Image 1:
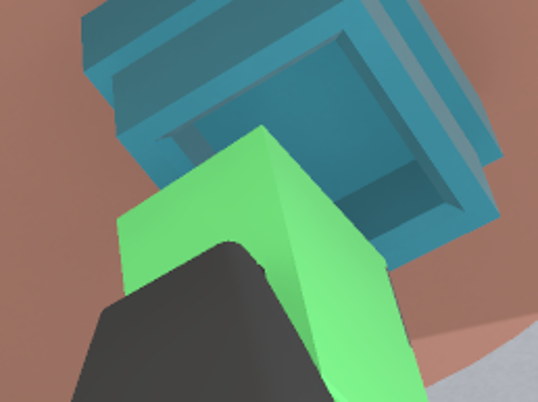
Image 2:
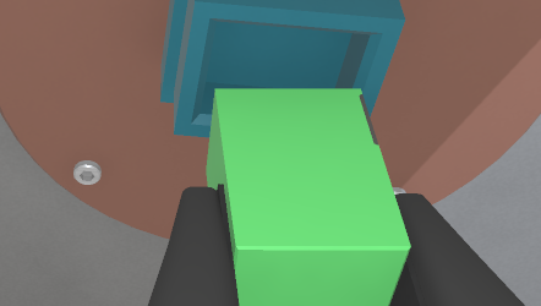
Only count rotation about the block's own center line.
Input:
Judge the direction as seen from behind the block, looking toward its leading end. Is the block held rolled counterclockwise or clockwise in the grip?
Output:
counterclockwise
